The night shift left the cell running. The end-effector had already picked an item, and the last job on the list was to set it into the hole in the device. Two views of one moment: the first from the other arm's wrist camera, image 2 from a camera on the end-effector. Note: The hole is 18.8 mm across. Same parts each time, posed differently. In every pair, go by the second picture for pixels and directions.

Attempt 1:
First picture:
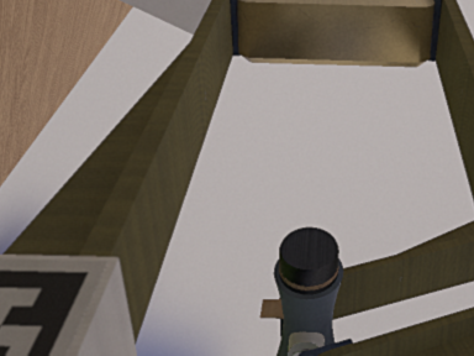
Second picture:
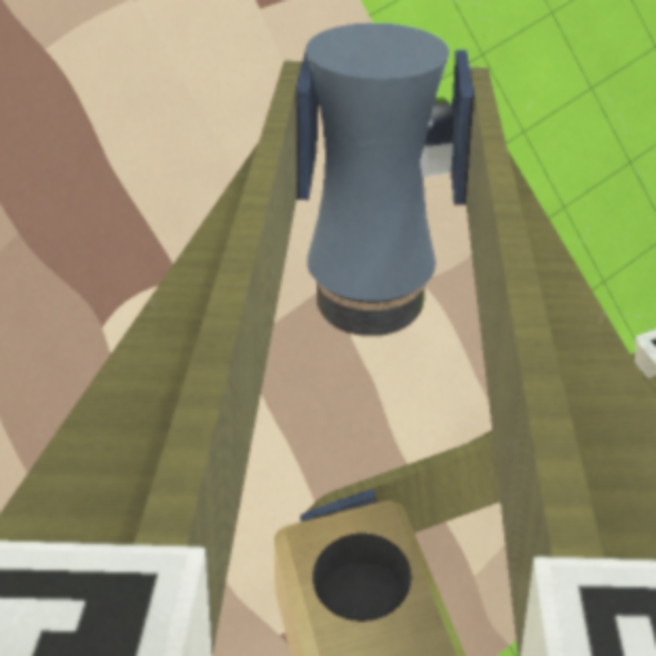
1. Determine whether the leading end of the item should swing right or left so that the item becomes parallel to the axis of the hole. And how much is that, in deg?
0.0°

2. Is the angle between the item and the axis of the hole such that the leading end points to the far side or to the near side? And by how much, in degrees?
0.0°

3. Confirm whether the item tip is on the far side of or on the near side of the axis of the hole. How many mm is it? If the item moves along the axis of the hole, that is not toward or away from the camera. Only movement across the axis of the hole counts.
0.0 mm

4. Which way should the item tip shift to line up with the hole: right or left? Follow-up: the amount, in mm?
0.0 mm

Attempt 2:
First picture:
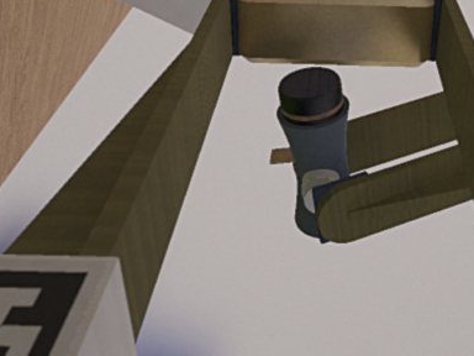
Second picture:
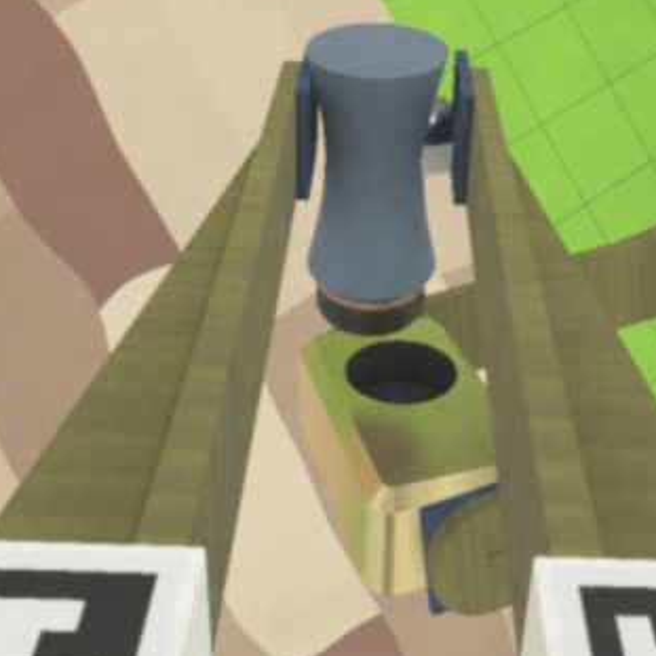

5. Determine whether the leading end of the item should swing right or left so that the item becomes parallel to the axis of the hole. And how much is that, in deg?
0.4° right

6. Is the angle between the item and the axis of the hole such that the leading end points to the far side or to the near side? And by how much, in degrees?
8.5° to the far side

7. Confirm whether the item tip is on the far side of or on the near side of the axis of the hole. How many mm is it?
0.9 mm to the near side

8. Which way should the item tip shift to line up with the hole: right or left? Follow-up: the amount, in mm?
5.4 mm right

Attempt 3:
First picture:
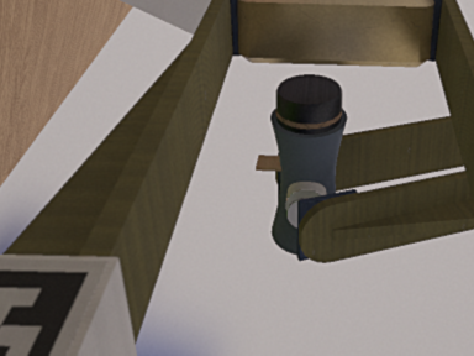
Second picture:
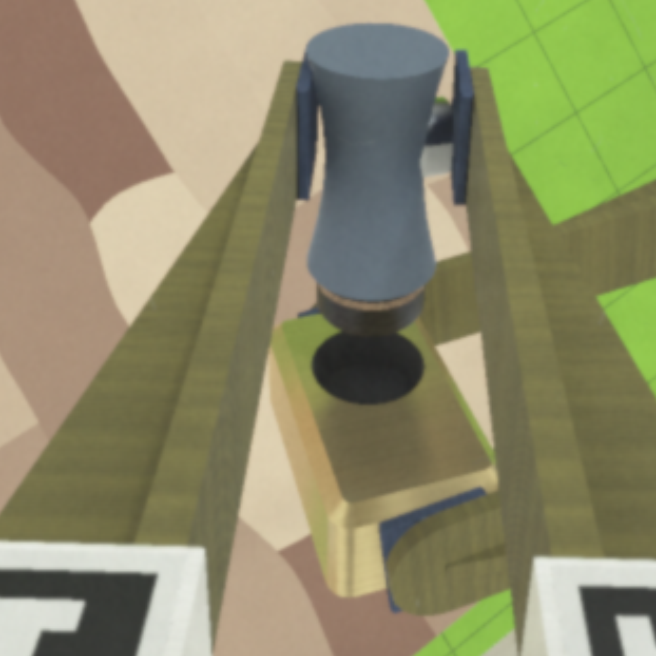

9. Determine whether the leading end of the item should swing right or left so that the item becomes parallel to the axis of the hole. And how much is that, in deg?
0.0°

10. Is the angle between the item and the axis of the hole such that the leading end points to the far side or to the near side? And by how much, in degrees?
0.0°

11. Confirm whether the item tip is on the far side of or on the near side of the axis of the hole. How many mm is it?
0.6 mm to the far side

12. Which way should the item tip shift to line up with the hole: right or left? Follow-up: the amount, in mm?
0.0 mm

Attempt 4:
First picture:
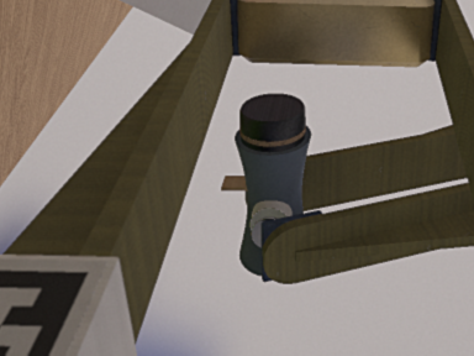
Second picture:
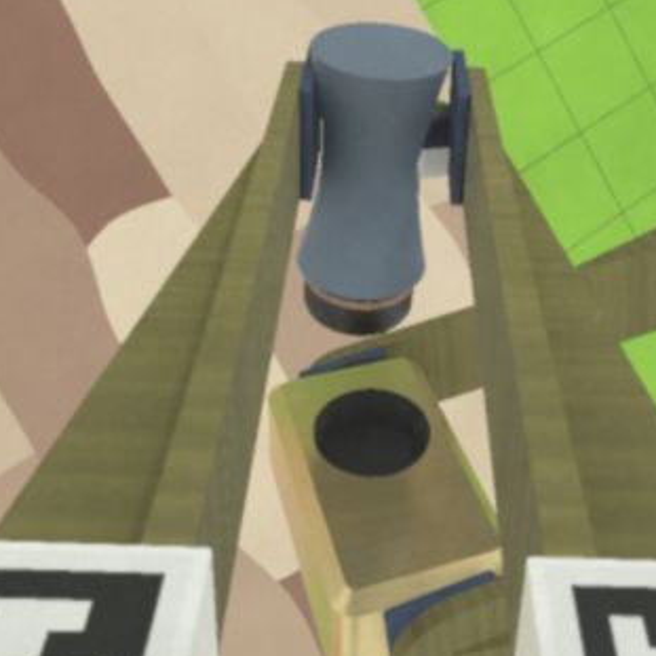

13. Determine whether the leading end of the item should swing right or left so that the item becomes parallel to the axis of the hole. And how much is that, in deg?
3.5° right

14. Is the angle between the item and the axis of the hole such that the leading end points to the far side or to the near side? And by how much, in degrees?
0.1° to the far side

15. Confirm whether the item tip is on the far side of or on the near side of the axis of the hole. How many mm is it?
9.8 mm to the far side

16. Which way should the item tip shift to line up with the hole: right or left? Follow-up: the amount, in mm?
2.9 mm right

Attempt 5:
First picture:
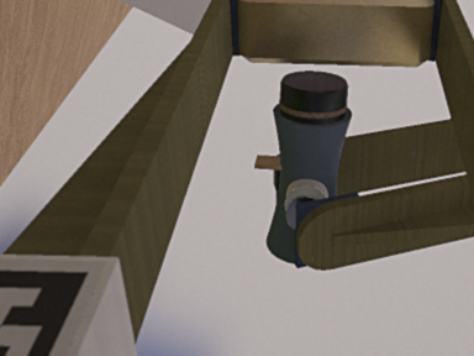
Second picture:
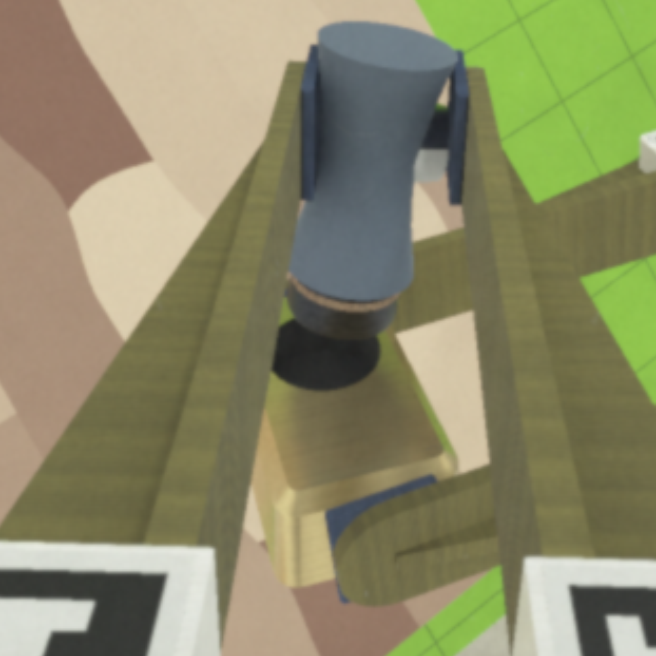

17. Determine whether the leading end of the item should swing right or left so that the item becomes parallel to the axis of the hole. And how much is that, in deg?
8.0° right

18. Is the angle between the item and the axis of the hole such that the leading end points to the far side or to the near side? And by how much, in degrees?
4.6° to the near side

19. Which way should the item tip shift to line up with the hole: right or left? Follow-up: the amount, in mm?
2.8 mm left

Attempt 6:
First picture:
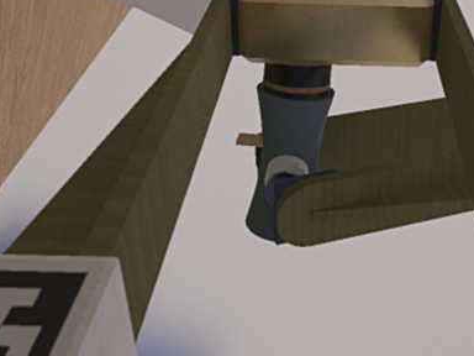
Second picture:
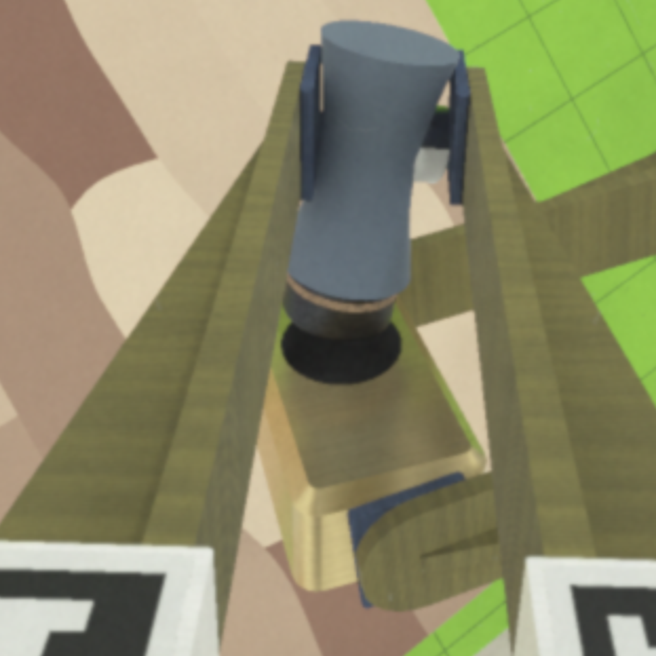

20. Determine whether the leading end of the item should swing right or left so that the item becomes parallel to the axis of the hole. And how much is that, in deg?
9.5° right

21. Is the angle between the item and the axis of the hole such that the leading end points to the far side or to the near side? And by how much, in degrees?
6.9° to the near side

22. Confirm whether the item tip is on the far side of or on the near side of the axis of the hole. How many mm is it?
3.3 mm to the far side

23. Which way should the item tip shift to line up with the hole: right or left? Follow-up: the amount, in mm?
0.9 mm right
